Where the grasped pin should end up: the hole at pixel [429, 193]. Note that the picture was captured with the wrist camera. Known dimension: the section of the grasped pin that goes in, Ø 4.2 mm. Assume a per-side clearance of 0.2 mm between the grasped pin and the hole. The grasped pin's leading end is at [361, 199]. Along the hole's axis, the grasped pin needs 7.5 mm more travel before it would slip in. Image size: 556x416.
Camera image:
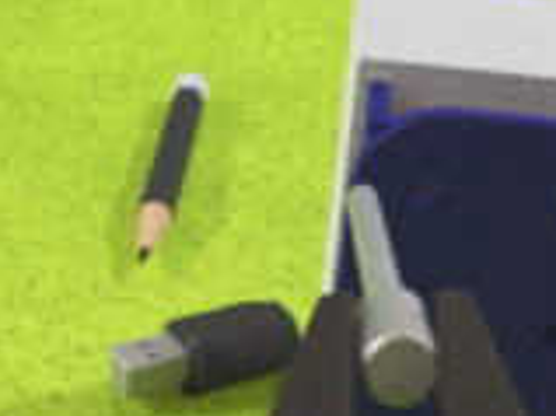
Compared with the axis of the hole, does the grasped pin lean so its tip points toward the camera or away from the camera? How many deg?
Away, 12 degrees
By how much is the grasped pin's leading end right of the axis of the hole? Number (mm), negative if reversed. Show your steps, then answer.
Tip at [361, 199], hole at [429, 193]
Gap along the axis ≈ 7.5 mm
Pushed straight in, it lands at [361, 174]
Its miss has a component of 66.7 px left
Scale that way ≈ 6.93 px/mm
Offset = 66.7 / 6.93 = 9.6 mm
Answer: -9.6
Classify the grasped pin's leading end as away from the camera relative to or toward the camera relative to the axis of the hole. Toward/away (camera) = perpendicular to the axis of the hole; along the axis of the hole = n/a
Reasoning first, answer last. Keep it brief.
Tip at [361, 199], hole at [429, 193]
Gap along the axis ≈ 7.5 mm
Pushed straight in, it lands at [361, 174]
Its miss has a component of 22.9 px toward the camera
Scale that way ≈ 6.14 px/mm
Offset = 22.9 / 6.14 = 3.7 mm
Answer: Toward
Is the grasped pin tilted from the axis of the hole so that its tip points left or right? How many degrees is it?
Left, 4 degrees
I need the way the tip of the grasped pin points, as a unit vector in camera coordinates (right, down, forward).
[-0.08, -0.31, 0.95]
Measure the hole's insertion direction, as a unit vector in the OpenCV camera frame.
[-0.01, -0.50, 0.87]
